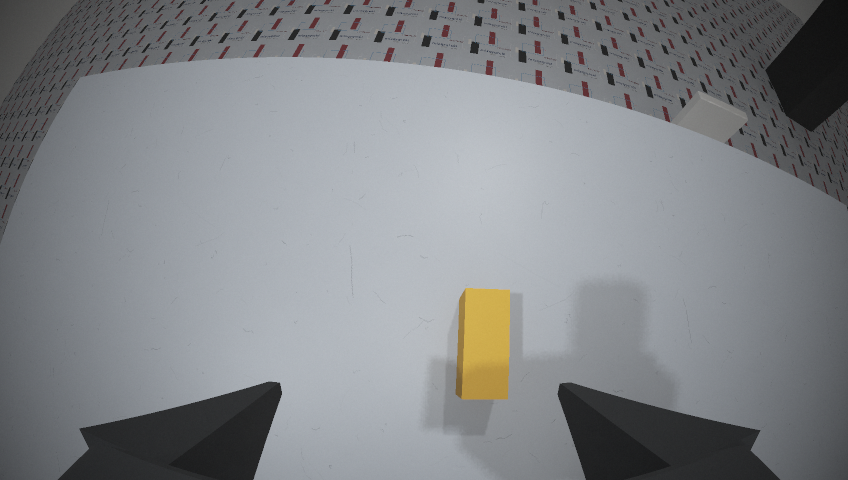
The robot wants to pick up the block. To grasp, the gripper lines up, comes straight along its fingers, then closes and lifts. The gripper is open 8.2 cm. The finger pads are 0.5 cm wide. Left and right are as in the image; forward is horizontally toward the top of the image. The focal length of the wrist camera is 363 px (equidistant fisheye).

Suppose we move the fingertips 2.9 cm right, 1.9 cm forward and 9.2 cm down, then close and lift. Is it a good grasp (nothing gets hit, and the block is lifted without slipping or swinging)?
Yes

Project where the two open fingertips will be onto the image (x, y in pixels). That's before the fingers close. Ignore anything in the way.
(397, 345) and (545, 342)
